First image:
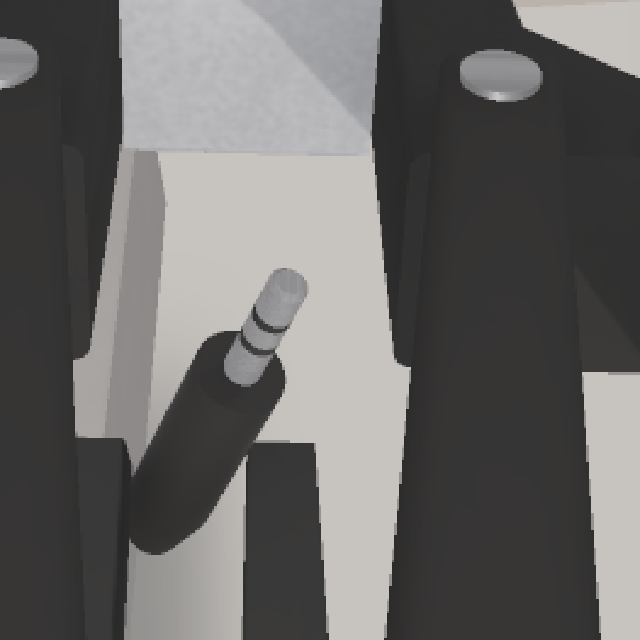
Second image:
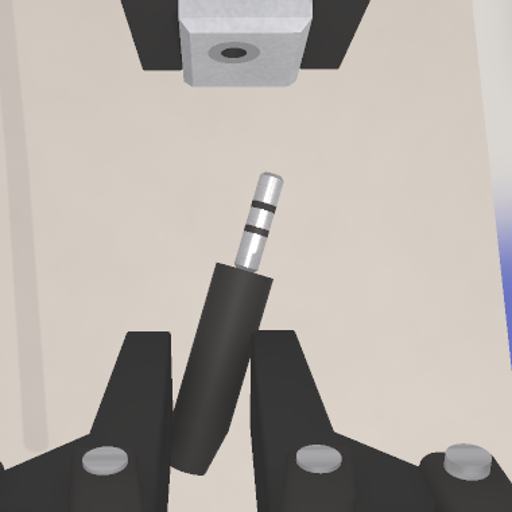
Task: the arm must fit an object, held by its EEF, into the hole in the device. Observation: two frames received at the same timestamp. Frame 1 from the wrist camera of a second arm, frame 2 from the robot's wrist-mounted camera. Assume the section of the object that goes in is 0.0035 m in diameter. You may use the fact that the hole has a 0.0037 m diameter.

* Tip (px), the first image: (290, 281)
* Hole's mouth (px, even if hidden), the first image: (230, 98)
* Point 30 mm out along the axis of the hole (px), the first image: (226, 367)
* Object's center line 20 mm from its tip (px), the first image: (221, 406)
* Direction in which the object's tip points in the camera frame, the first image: [0.30, -0.70, -0.65]
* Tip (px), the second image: (273, 174)
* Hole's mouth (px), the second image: (233, 52)
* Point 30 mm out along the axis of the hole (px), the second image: (235, 260)
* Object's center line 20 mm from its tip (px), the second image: (233, 311)
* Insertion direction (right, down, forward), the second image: [-0.01, -1.00, 0.06]
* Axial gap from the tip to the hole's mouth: 18.1 mm
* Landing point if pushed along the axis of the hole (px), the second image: (271, 48)
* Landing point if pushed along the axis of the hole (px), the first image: (298, 111)

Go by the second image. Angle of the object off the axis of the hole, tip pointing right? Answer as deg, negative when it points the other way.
+17

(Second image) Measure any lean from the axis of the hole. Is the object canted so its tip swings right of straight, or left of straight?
Right

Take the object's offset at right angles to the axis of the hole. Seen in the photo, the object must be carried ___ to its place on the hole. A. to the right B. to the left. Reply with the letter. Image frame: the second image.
B

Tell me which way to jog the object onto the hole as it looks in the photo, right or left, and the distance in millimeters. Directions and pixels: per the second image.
Left, 5.4 millimeters

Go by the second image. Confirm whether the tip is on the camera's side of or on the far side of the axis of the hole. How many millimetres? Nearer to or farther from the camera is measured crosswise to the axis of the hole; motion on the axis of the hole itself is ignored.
1.1 mm to the camera's side

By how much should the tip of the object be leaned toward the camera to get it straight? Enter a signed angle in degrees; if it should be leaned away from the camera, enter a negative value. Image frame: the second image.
-8°

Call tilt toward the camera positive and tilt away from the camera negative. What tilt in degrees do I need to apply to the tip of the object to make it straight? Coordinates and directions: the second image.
-8°
